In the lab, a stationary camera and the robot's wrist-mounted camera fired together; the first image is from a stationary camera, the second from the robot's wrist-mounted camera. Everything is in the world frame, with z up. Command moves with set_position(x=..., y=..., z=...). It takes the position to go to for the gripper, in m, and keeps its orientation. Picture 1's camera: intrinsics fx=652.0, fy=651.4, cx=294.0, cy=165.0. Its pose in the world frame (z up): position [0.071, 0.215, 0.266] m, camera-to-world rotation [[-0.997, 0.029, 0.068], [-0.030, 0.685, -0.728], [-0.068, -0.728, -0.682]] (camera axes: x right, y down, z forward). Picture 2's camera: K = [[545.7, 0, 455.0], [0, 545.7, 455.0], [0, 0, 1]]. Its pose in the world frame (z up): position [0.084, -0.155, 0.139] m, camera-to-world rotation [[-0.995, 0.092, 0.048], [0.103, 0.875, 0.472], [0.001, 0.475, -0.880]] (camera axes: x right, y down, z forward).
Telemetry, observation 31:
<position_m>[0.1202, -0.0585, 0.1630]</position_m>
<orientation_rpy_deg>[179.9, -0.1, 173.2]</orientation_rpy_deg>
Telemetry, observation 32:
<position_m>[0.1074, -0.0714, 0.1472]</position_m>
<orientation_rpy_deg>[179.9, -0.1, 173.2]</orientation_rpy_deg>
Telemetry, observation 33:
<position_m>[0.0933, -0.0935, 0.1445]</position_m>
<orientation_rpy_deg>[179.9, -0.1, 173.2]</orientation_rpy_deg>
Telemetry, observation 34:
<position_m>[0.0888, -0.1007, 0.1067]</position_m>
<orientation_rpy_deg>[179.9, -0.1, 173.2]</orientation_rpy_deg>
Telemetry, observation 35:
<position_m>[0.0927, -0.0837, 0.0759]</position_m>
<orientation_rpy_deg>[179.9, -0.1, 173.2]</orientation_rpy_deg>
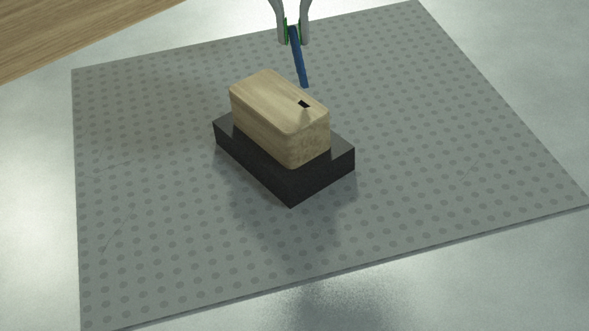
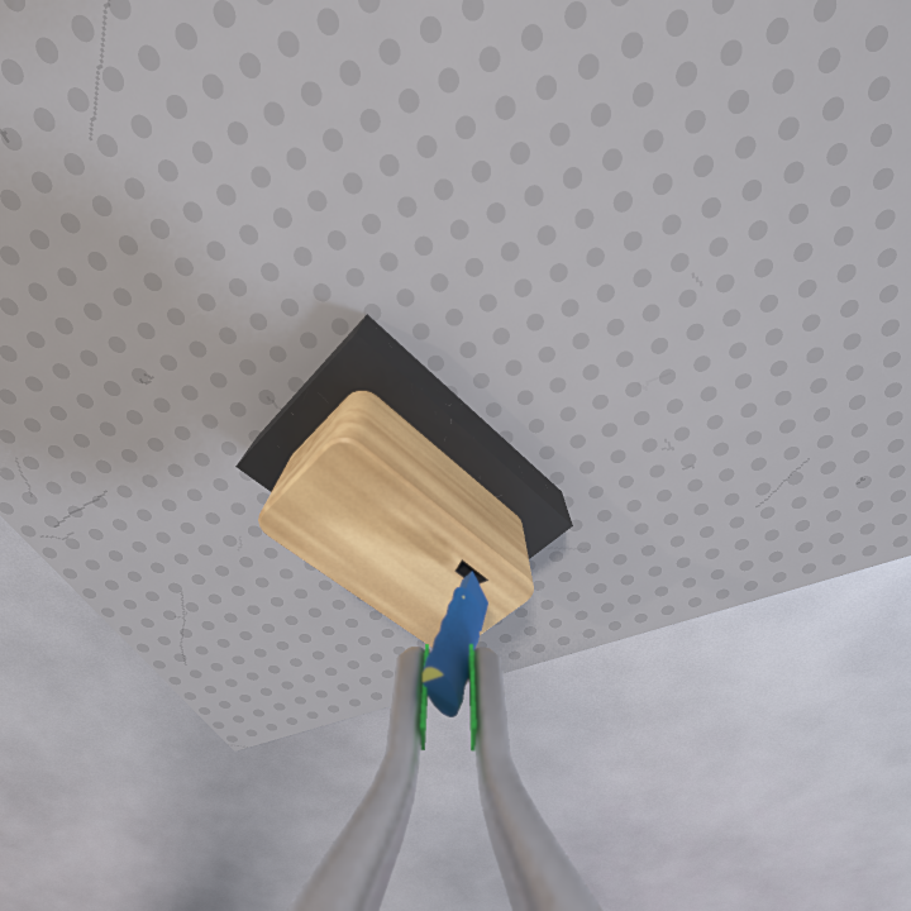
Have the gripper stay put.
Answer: set_position(x=0.0927, y=-0.0837, z=0.0759)
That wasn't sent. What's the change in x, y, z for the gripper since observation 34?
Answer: [0.0039, 0.0170, -0.0308]
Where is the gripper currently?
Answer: [0.0927, -0.0837, 0.0759]
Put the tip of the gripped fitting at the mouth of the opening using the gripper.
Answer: set_position(x=0.0938, y=-0.0798, z=0.0668)
